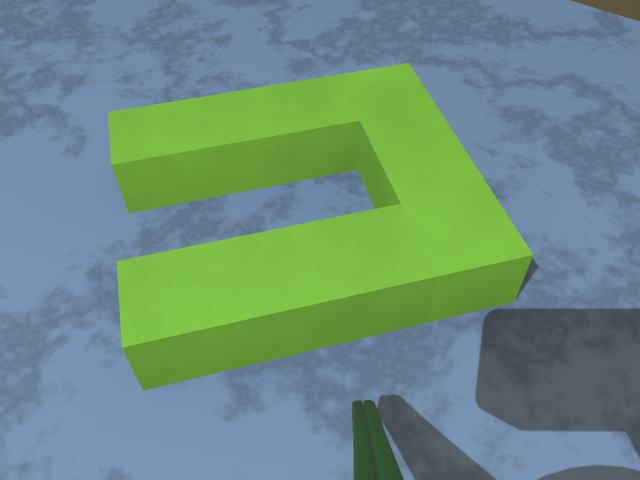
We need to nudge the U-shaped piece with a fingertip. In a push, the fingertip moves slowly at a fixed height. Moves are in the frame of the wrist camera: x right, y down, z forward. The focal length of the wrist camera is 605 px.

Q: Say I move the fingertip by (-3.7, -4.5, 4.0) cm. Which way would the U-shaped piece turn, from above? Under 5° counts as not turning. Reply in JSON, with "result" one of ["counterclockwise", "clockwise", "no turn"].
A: {"result": "clockwise"}

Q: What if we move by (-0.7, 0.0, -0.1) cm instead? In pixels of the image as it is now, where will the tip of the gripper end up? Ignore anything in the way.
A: (330, 409)

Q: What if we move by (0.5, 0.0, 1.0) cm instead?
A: (380, 395)

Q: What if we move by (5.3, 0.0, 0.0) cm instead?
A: (594, 407)
